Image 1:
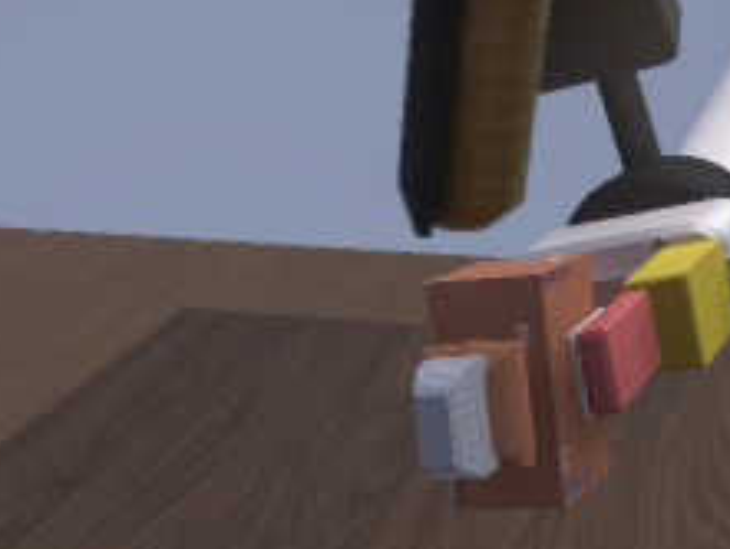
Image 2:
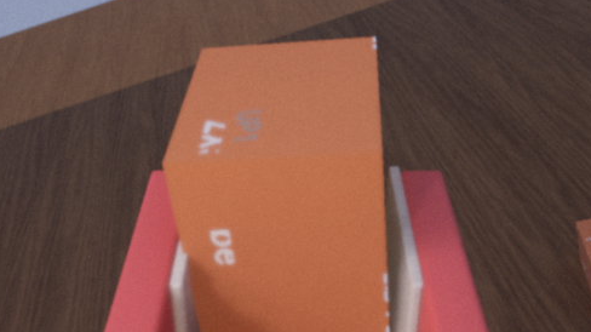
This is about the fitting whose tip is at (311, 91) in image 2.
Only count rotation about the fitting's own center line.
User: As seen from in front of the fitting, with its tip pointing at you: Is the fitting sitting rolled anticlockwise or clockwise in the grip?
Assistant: Clockwise

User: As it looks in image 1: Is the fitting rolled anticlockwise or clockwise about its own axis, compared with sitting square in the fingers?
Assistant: Clockwise

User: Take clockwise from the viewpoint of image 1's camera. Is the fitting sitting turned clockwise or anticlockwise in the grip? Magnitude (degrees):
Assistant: Clockwise, 5°

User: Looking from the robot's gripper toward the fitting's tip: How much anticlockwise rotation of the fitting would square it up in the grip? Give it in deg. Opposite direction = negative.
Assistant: -5
